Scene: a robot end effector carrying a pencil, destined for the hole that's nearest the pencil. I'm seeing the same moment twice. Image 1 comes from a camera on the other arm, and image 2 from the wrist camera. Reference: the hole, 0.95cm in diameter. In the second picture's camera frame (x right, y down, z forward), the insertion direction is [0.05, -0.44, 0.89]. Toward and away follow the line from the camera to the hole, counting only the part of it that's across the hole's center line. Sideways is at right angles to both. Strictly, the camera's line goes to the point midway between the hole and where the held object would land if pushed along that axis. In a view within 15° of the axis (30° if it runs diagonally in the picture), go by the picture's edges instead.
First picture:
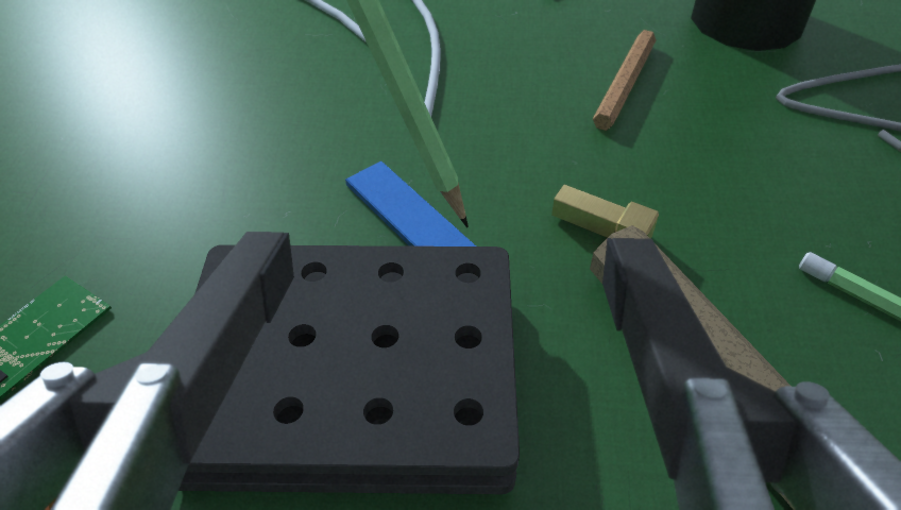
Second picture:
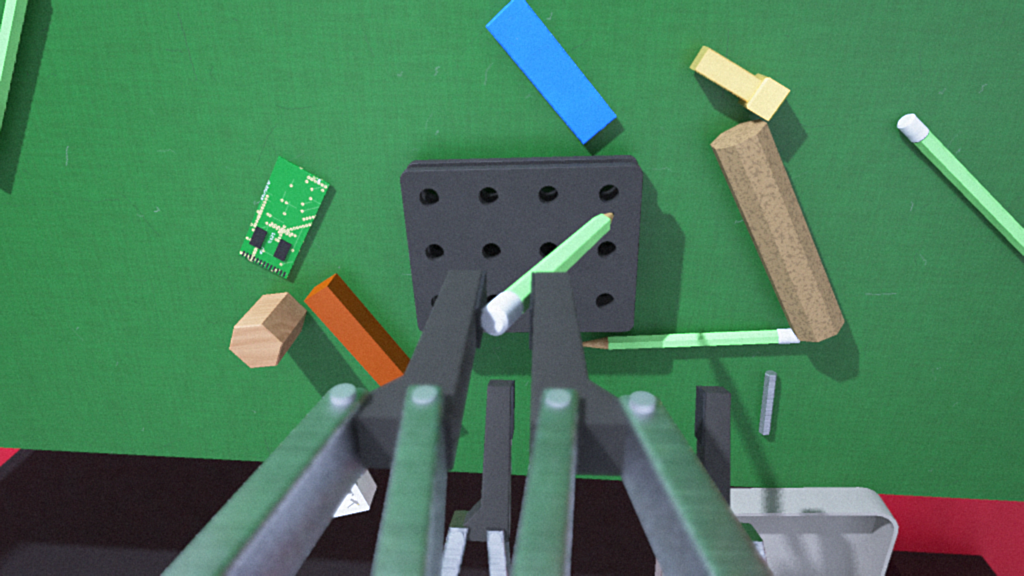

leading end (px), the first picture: x=467, y=226
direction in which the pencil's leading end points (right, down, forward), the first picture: [0.35, 0.69, 0.63]
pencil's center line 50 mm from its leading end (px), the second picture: x=579, y=243
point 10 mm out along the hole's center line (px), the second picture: x=611, y=200
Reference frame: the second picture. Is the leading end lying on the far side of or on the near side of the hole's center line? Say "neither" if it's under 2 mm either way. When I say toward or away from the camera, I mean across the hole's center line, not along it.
neither
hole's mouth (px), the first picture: x=468, y=272
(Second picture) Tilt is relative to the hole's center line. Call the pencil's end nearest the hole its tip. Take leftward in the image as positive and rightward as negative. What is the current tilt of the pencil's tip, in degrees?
-17°
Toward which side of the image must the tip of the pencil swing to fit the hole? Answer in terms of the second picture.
Left
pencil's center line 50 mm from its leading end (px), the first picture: x=411, y=105
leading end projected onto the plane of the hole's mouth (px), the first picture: x=466, y=274
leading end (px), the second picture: x=613, y=213
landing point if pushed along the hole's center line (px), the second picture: x=607, y=195
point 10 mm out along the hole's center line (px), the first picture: x=468, y=254
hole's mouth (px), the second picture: x=609, y=194
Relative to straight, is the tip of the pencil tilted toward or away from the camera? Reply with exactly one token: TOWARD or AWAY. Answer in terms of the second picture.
AWAY
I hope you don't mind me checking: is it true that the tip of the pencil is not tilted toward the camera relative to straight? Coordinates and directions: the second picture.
Yes
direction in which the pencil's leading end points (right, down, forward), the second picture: [0.39, -0.33, 0.86]
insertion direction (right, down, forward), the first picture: [0.00, 0.66, 0.75]
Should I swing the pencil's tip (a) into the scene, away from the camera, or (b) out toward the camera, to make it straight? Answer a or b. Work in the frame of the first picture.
a
